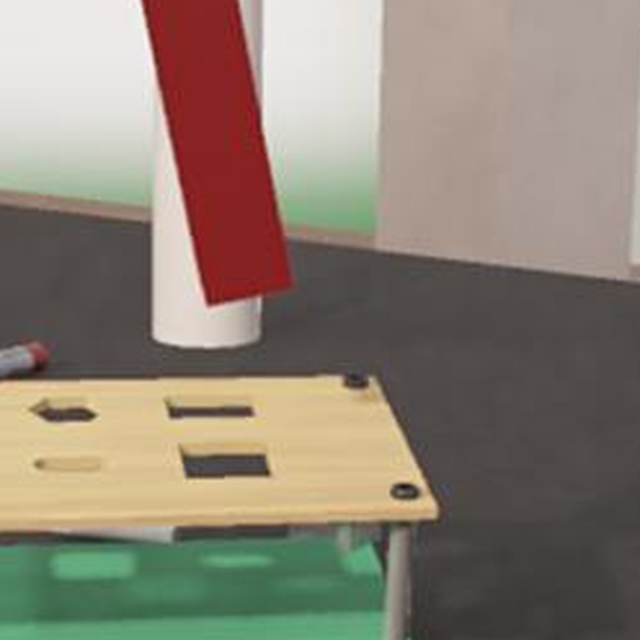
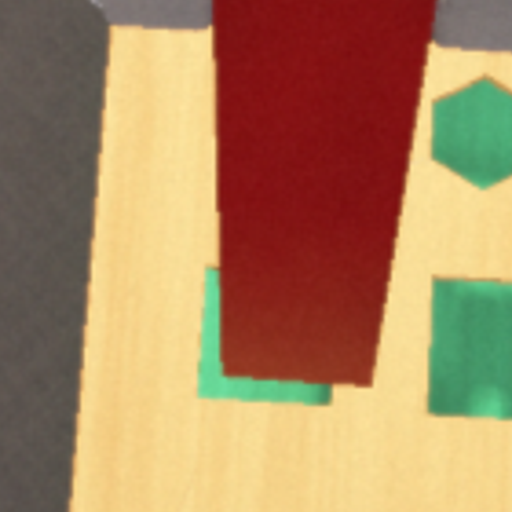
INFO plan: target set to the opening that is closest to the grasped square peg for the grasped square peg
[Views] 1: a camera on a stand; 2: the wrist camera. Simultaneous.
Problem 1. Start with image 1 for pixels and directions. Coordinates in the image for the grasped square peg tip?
x=245, y=285

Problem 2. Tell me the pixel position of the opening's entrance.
x=226, y=459

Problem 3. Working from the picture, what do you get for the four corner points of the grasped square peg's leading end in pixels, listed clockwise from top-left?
x=200, y=280, x=281, y=262, x=292, y=290, x=208, y=308

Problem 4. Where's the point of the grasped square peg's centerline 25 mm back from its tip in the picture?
x=221, y=166

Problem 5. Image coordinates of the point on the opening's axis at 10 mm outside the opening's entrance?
x=227, y=414

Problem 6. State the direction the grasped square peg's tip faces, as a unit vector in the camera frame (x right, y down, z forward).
[0.17, 0.89, 0.43]

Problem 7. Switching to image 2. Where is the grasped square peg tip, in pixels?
x=301, y=314

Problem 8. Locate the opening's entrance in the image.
x=267, y=335

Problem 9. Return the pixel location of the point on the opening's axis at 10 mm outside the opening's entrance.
x=267, y=322

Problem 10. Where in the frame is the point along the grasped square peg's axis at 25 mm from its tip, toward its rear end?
x=307, y=223

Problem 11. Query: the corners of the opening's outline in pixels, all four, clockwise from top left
x=204, y=265, x=338, y=273, x=331, y=406, x=195, y=398

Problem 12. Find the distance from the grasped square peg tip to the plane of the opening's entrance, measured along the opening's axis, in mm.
36

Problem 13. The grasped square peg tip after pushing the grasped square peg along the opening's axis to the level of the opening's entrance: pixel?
x=297, y=362

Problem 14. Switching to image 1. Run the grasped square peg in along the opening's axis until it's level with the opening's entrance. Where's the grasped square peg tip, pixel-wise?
x=240, y=451

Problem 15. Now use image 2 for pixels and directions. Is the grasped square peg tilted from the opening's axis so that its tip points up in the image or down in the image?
down

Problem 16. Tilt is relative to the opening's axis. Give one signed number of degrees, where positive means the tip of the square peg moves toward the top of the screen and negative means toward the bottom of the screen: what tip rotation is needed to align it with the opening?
12

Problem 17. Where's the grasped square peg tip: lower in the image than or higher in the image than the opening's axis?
lower

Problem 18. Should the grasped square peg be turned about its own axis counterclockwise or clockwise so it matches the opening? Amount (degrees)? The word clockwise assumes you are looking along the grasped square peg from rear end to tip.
1° counterclockwise

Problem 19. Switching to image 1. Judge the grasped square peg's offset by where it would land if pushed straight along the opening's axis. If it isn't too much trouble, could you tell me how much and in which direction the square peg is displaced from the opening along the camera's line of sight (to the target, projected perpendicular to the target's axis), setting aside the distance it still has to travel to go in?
5 mm away from the camera

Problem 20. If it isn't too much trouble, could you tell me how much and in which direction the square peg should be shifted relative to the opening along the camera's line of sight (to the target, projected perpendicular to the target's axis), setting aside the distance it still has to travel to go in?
5 mm toward the camera
